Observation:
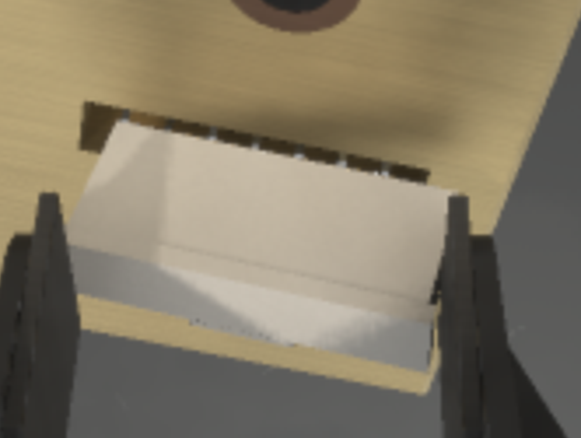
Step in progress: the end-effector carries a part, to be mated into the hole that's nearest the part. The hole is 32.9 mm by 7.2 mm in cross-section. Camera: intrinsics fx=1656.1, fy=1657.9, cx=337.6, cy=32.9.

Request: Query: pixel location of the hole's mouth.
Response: [252, 159]
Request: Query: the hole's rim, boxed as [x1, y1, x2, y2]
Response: [78, 100, 431, 216]
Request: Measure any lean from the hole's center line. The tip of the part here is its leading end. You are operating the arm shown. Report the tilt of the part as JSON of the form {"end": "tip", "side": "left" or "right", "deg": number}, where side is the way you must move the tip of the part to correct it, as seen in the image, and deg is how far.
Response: {"end": "tip", "side": "left", "deg": 8.5}
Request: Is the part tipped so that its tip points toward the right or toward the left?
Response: Its tip points toward the right.
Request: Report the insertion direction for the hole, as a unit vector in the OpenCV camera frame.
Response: [0.11, -0.70, 0.70]
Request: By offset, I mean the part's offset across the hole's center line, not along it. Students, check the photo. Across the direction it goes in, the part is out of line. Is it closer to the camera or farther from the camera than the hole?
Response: Closer
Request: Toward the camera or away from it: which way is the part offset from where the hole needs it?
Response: Toward
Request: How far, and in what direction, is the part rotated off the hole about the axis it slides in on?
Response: 9.7 degrees counterclockwise
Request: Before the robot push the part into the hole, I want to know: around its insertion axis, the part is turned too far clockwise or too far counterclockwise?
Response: Too far counterclockwise
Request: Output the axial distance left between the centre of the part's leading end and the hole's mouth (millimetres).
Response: 2.5
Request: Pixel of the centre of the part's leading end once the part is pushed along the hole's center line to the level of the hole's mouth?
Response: [289, 156]
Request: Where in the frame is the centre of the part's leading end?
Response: [286, 177]
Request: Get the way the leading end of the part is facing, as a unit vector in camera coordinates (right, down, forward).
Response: [0.25, -0.68, 0.68]
